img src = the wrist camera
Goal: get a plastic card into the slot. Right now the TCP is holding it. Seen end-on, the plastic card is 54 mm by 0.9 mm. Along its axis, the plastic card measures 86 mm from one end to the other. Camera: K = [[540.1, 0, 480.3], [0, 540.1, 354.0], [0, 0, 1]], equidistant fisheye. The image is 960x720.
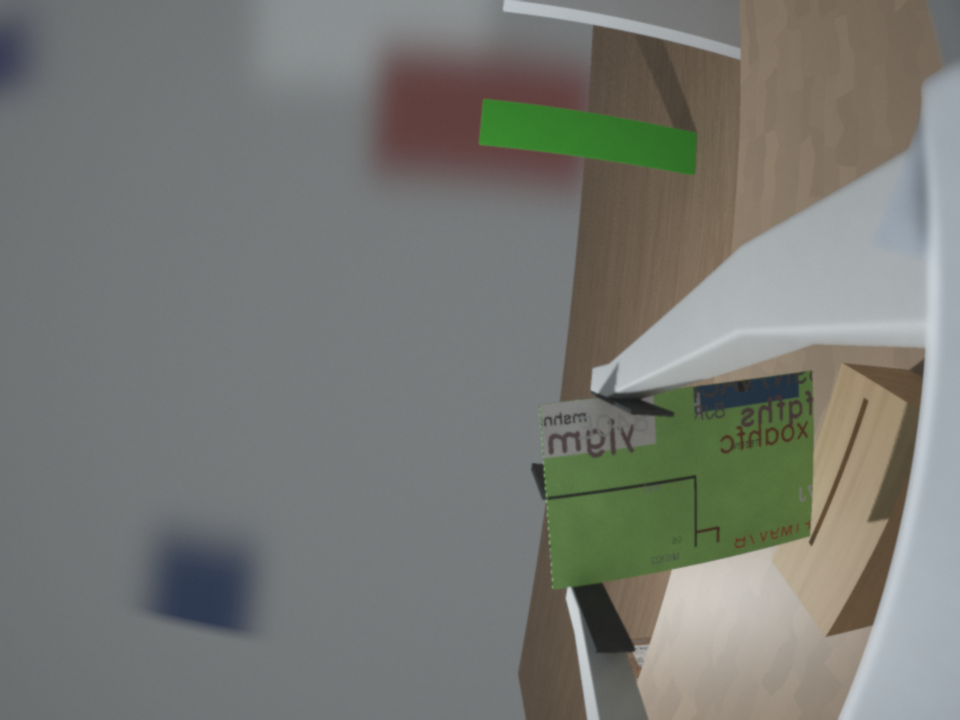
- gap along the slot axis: 14.9 mm
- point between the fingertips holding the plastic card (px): [596, 491]
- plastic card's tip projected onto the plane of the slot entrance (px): [845, 455]
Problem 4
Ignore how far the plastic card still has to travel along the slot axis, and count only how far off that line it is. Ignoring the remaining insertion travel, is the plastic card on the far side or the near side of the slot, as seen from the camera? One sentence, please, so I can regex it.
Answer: It is on the near side.
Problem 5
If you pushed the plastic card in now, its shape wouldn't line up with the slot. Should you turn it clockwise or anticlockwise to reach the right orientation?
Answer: Turn it clockwise.
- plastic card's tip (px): [813, 456]
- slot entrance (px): [838, 476]
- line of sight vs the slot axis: 47°
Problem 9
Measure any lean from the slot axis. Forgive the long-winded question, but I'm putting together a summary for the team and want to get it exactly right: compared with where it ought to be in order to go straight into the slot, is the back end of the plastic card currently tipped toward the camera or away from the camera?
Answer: Away
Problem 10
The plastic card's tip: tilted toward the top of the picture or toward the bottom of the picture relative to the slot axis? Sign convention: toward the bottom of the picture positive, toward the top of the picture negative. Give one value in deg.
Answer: -9
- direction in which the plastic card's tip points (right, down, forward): [1.00, -0.10, 0.02]
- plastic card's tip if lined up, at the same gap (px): [806, 478]
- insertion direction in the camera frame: [0.99, 0.07, 0.07]
